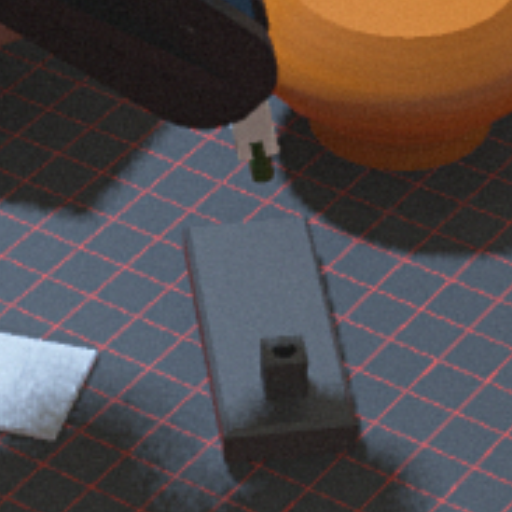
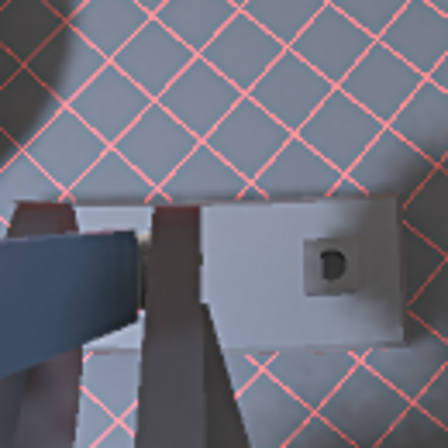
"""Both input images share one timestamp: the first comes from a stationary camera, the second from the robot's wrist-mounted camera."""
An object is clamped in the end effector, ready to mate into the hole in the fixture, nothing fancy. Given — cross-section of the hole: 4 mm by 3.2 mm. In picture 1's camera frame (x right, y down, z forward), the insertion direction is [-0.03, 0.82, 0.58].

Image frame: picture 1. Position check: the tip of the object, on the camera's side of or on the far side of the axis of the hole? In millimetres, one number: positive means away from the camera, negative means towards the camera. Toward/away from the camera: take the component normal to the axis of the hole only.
15.4
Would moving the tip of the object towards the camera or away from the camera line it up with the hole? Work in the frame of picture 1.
towards
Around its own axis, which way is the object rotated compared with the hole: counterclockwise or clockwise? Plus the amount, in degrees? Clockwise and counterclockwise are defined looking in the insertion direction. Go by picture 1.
Can't tell exactly from this view: somewhere between 15.0° clockwise and 13.0° counterclockwise. I'd look again from closer, or from another side.
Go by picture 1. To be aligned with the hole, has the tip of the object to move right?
yes
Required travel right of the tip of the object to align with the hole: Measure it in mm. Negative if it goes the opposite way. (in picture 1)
3.4
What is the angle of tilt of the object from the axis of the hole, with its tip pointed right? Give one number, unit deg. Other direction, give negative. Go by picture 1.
10.6
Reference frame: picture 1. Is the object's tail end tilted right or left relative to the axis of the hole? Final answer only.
left
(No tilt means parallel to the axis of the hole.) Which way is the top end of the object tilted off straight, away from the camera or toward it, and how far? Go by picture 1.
Away from the camera, 5.5 degrees
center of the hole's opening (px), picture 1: (284, 350)
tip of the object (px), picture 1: (263, 177)
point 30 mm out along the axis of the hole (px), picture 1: (284, 202)
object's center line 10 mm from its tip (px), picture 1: (252, 124)
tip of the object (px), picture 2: (186, 258)
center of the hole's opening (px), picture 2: (331, 264)
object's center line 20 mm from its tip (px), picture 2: (132, 273)
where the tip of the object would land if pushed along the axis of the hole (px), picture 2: (207, 278)
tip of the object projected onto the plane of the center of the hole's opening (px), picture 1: (263, 289)
